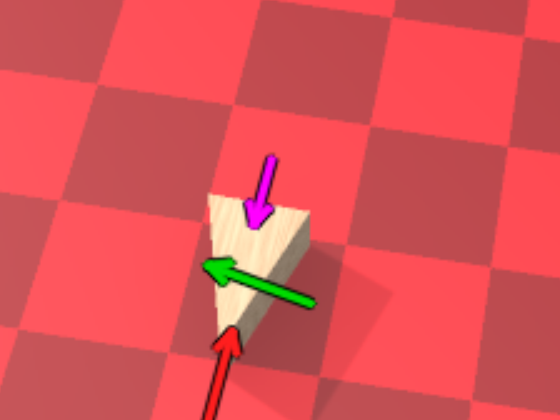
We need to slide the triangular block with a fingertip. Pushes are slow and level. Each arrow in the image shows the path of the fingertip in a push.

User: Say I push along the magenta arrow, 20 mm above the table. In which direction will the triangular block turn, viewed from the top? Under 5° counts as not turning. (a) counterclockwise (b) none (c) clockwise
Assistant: b
